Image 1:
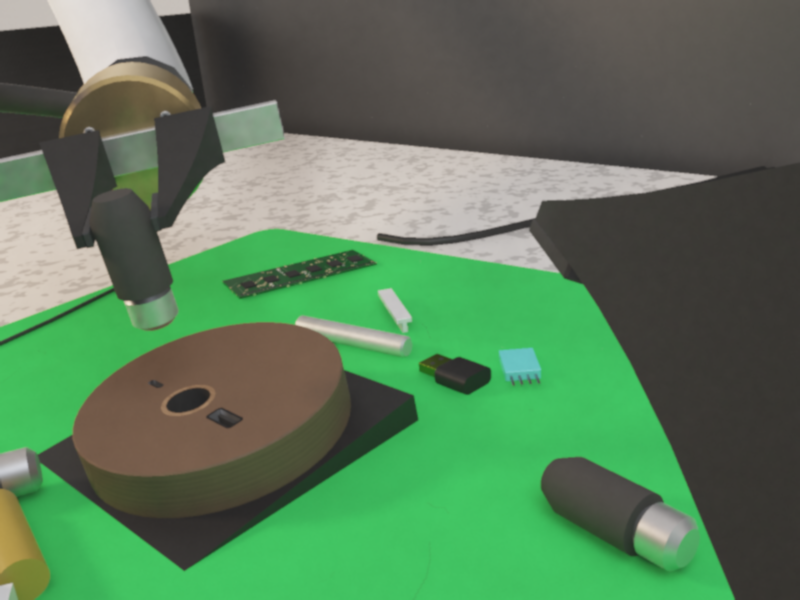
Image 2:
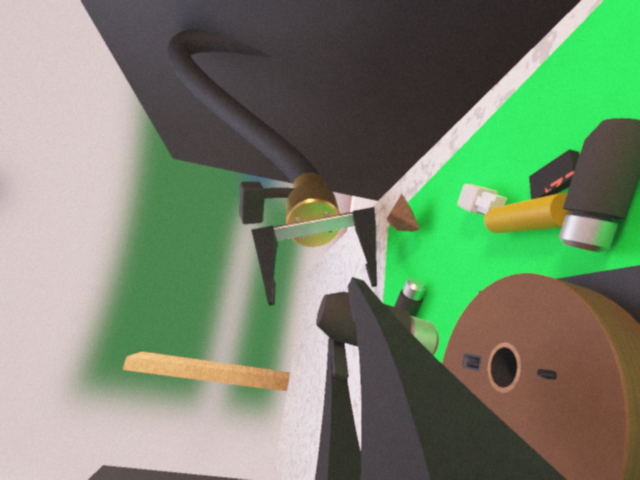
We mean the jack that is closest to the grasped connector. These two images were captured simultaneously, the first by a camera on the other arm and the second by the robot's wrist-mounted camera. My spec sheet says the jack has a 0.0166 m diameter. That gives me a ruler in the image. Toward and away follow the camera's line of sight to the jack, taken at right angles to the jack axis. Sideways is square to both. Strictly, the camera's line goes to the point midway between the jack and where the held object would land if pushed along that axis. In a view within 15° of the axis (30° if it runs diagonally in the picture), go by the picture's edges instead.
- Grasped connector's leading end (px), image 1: (157, 322)
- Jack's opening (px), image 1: (188, 400)
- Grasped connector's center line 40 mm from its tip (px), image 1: (120, 218)
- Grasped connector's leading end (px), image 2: (431, 343)
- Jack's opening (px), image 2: (503, 366)
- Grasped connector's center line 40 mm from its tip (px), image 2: (339, 315)
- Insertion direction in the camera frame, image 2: [0.95, 0.29, 0.09]
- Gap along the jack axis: 33 mm
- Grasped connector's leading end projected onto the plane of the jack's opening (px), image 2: (505, 364)
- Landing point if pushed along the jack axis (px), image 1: (184, 401)

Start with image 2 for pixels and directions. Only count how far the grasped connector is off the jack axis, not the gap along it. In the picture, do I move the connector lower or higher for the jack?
Move it lower in the picture.

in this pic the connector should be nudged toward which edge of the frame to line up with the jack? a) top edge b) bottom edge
b
